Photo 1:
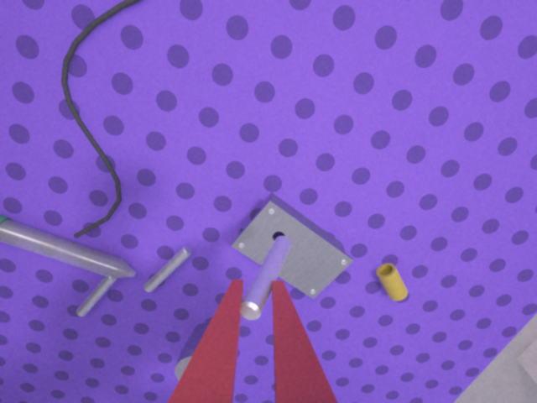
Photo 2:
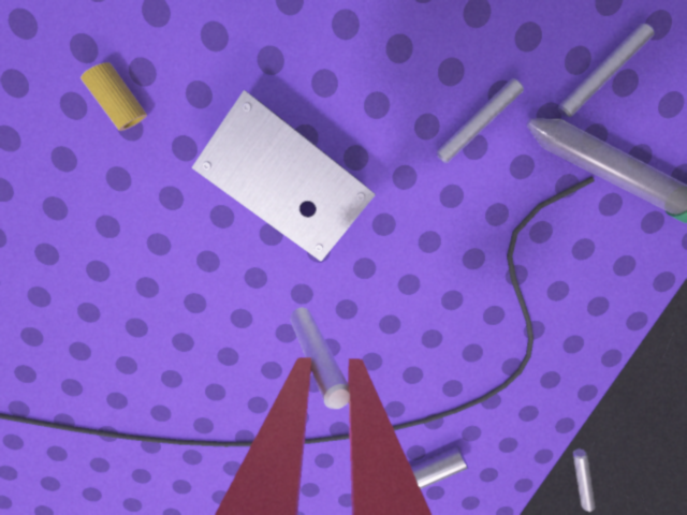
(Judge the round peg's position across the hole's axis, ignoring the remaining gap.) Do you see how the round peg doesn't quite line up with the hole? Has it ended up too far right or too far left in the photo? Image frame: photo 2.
It's ended up too far right.

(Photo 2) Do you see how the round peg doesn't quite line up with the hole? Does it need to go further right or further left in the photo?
It needs to go further left.

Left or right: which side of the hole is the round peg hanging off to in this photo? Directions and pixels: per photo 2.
right

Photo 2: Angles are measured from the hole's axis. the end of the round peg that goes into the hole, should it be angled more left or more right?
right

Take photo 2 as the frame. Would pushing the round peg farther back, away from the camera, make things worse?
Yes

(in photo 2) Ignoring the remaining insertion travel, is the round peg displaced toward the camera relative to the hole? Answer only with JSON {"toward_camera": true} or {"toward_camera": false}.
{"toward_camera": false}
